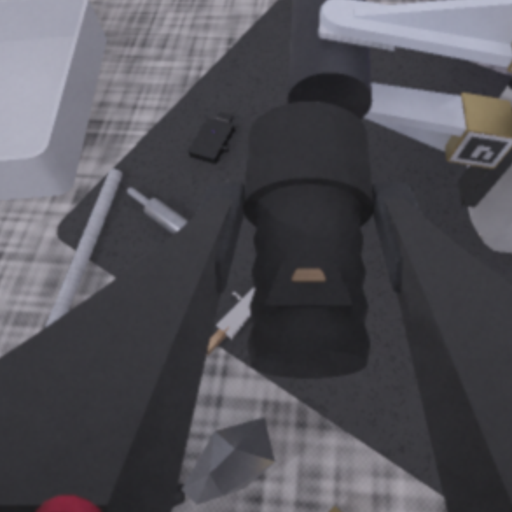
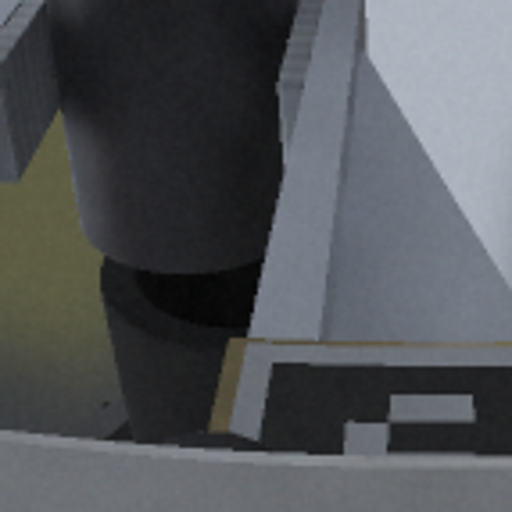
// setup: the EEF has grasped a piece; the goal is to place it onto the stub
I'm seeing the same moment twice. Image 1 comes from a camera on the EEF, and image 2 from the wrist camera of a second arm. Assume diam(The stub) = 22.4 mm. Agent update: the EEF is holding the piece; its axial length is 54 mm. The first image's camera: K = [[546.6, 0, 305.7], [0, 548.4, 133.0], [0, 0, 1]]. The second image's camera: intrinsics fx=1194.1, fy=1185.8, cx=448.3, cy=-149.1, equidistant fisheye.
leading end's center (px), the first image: (308, 138)
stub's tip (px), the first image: (329, 102)
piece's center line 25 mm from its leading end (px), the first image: (308, 228)
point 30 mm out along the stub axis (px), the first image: (330, 201)
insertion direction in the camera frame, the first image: [0.02, -0.79, 0.61]
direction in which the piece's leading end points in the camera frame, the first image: [0.00, -0.81, 0.59]
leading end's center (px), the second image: (244, 260)
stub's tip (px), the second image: (195, 204)
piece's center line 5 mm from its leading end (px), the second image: (249, 298)
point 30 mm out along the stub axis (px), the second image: (224, 426)
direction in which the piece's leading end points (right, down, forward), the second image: [-0.02, -0.96, -0.26]
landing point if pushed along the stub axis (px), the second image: (236, 177)
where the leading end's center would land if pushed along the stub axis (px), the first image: (309, 107)
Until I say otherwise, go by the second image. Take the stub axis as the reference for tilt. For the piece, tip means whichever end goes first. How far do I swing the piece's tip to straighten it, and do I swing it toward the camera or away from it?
2°, toward the camera
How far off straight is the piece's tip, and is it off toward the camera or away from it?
2°, away from the camera
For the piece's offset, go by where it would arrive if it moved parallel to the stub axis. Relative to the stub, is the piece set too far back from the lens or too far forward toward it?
Too far back from the lens, 4.1 mm.
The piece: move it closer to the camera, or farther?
Closer
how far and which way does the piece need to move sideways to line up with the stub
4.3 mm left
